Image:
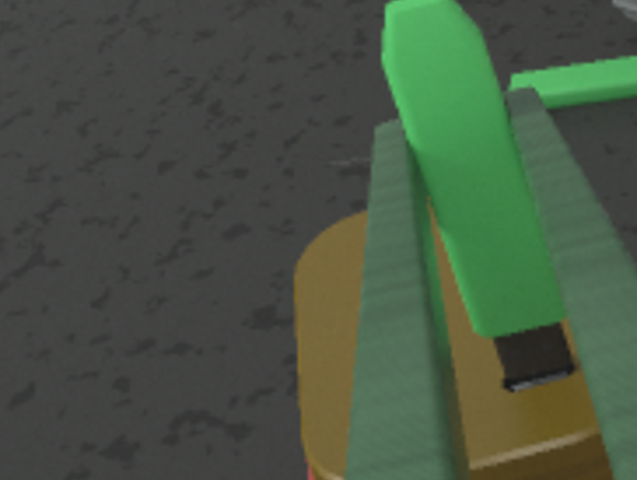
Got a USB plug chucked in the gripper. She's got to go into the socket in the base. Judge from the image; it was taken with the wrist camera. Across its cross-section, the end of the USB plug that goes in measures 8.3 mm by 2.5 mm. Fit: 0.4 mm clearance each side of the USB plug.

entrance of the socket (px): [538, 375]
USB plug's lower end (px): [538, 366]
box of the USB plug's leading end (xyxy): [504, 353, 572, 379]
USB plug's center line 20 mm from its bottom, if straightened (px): [488, 217]
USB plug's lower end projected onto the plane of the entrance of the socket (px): [541, 374]

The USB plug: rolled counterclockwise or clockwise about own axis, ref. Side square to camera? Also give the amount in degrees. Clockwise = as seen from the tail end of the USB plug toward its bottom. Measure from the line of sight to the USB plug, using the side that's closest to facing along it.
clockwise, 3 deg

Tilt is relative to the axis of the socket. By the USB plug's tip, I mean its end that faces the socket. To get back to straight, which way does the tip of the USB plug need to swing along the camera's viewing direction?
Toward the camera

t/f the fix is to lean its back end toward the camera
false

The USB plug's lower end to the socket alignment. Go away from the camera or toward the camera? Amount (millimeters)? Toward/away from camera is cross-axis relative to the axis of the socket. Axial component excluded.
0 mm
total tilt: 2 deg
